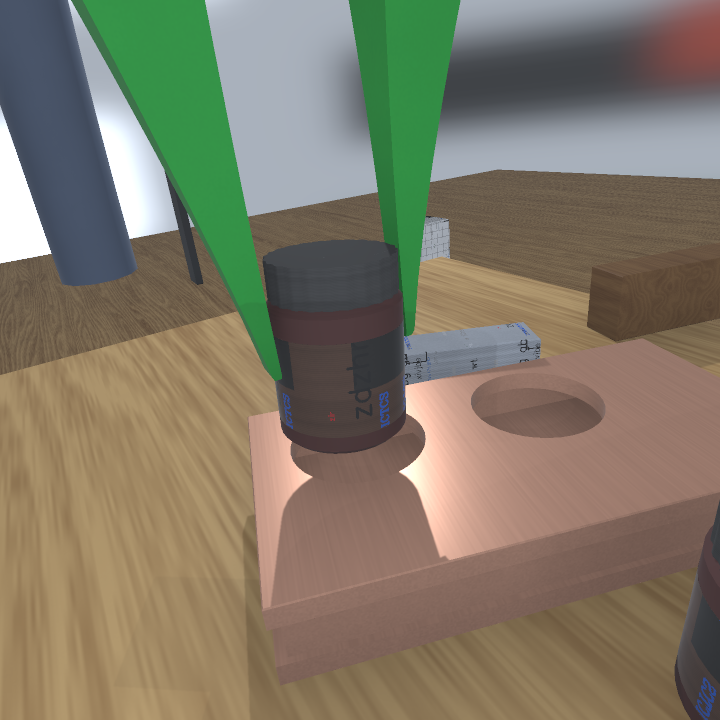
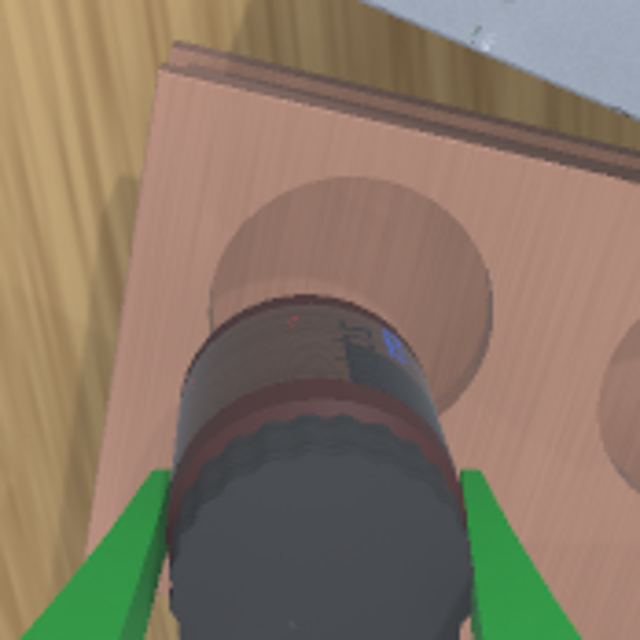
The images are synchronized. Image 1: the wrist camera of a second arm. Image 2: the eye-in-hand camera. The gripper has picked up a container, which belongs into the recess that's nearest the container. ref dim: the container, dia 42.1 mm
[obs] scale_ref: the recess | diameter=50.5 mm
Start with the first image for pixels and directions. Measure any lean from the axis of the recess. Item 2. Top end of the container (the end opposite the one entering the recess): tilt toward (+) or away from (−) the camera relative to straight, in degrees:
-2°
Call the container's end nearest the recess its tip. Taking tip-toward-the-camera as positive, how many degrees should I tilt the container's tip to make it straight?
-2 degrees
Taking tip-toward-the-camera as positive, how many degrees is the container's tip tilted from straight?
2 degrees
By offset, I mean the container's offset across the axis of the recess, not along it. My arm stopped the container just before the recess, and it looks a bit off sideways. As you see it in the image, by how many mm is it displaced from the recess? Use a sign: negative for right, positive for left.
+4.0 mm
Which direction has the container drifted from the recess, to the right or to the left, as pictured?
It has drifted to the left.
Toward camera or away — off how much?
12.4 mm toward the camera.
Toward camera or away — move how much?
12.4 mm away from the camera.
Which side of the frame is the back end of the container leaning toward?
Right
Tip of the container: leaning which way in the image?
Left
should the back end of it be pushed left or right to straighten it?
left
